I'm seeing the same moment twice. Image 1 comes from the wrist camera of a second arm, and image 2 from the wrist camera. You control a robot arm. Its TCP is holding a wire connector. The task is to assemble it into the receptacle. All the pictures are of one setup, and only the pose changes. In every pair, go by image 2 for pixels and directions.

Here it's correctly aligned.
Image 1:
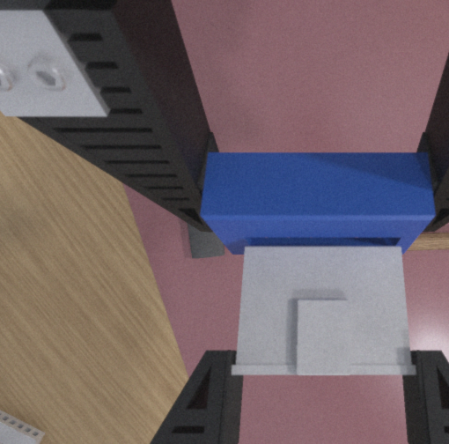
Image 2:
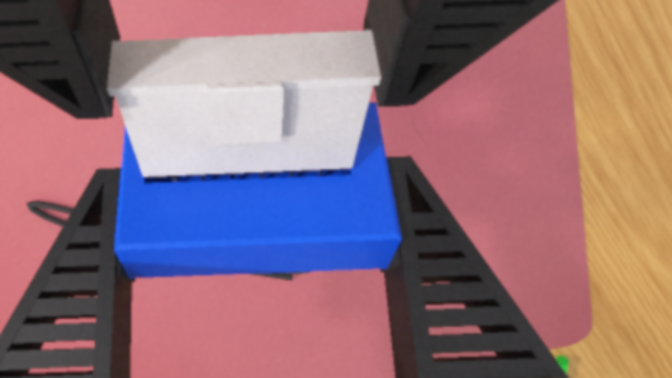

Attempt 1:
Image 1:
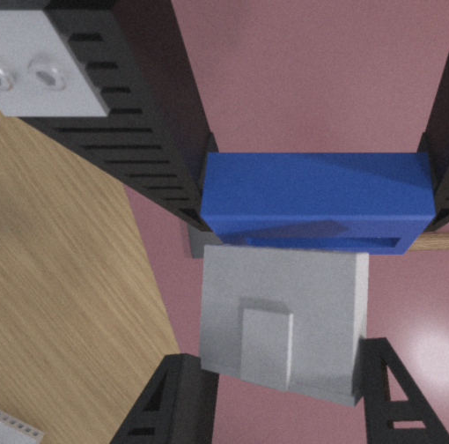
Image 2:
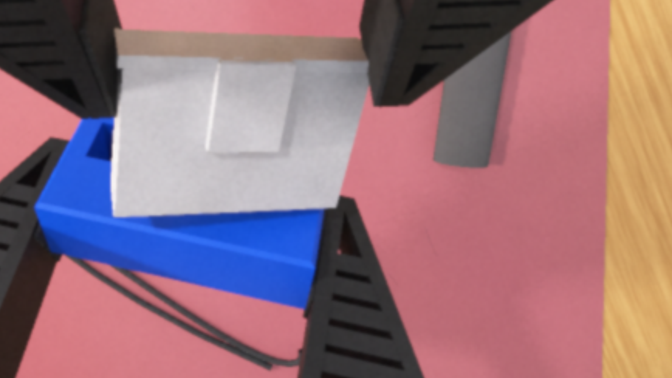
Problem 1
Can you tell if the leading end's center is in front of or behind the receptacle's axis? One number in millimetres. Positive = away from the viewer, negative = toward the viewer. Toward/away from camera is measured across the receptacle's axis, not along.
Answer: -12
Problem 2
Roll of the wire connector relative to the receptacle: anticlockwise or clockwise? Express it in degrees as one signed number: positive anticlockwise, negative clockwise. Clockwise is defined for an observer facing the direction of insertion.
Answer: 24
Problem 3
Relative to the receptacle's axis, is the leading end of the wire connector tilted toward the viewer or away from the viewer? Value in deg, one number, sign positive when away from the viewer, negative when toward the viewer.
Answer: -17
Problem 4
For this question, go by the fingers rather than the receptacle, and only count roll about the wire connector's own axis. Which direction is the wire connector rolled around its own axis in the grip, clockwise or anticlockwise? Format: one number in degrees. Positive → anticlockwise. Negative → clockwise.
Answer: 12
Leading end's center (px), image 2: [224, 197]
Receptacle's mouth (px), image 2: [189, 158]
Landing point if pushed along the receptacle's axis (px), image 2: [224, 211]
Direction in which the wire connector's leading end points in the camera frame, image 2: [-0.14, 0.87, 0.47]
